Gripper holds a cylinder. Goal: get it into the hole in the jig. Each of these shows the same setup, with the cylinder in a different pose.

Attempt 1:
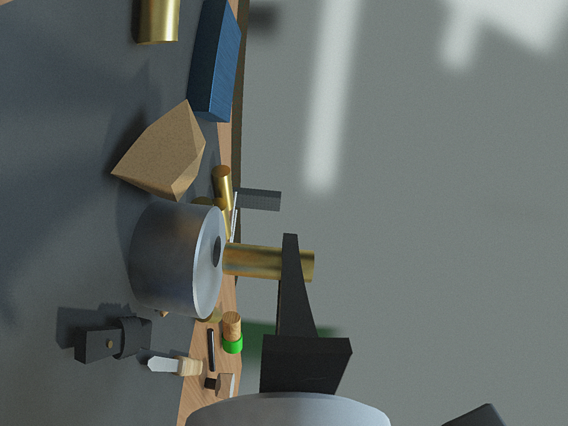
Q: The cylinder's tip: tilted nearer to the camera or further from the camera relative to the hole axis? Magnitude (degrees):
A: 0 degrees

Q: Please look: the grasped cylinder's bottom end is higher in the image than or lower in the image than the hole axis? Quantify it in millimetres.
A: Lower, 3.7 mm
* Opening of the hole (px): x=217, y=251
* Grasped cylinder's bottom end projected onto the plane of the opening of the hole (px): x=215, y=256
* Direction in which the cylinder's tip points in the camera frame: [-1.00, -0.09, -0.01]

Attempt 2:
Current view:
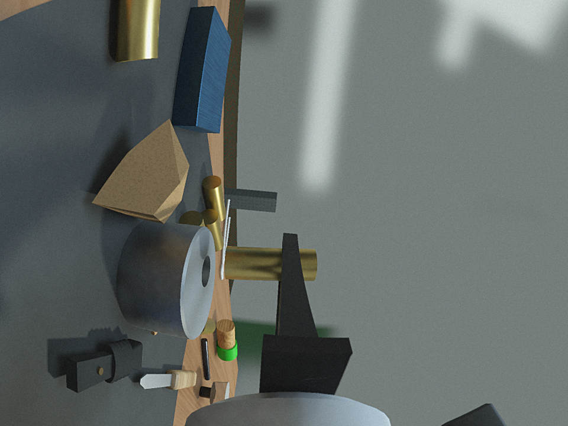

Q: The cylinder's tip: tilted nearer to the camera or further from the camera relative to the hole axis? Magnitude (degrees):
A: Nearer, 4 degrees

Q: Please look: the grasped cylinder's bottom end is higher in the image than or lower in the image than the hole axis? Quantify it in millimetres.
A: Higher, 7.5 mm
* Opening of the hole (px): x=206, y=271
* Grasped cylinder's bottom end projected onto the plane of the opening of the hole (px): x=205, y=259
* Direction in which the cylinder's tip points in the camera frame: [-0.99, -0.04, -0.11]

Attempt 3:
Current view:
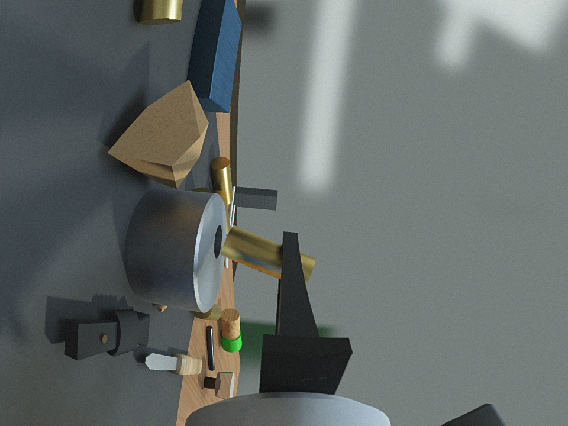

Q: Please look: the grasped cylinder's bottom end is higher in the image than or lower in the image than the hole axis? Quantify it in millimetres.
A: Higher, 1.6 mm
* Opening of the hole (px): x=218, y=241
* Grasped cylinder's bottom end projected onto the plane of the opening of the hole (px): x=219, y=239
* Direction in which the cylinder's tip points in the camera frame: [-0.93, -0.37, -0.01]
